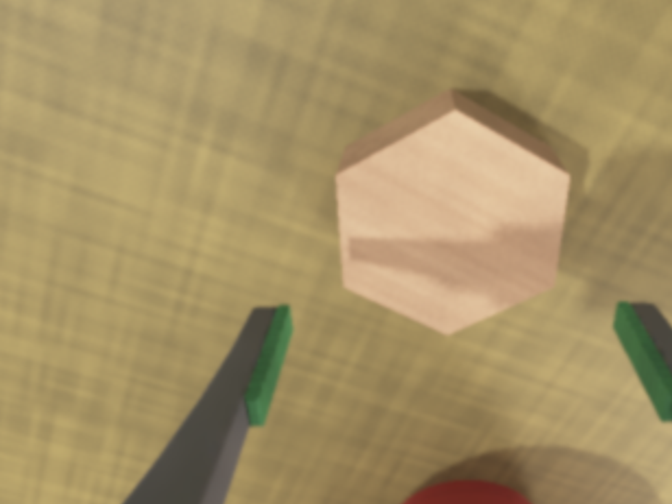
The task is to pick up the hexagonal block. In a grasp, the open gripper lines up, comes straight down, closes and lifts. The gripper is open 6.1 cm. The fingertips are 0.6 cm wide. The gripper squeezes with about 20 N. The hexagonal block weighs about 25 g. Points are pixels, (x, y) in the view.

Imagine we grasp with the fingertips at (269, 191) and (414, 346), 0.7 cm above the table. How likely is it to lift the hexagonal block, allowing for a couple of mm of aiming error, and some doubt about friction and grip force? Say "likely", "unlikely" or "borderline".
unlikely
